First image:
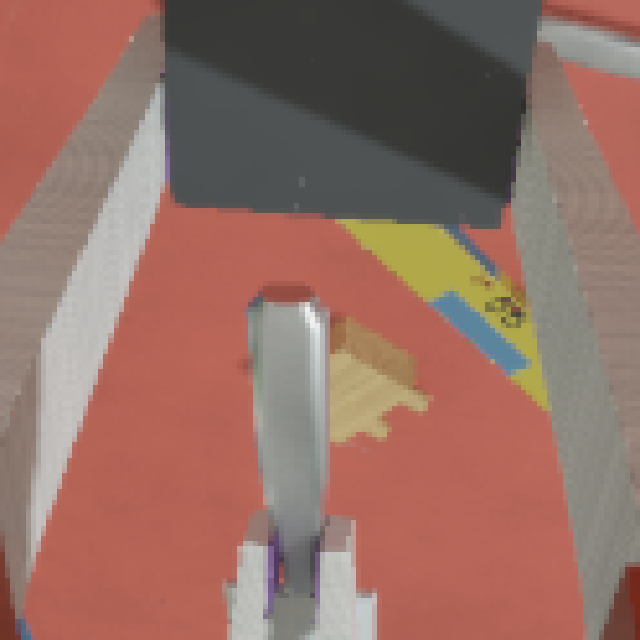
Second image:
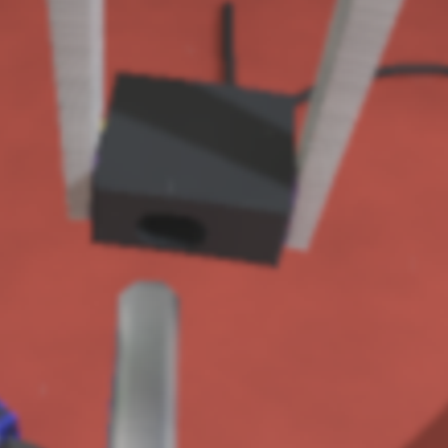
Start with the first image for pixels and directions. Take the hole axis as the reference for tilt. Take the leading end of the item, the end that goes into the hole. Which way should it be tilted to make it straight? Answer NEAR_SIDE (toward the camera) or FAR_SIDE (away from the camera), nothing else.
NEAR_SIDE
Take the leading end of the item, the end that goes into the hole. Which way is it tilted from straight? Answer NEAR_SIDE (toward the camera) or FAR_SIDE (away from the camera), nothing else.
FAR_SIDE
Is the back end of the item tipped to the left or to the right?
right
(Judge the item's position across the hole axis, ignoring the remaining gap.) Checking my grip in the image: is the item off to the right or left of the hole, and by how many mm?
Left, 2.8 mm
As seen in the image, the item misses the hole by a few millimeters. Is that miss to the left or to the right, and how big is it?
To the left, 2.8 mm
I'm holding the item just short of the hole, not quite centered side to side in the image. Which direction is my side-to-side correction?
Rightward.
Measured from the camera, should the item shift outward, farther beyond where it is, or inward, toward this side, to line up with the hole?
Outward
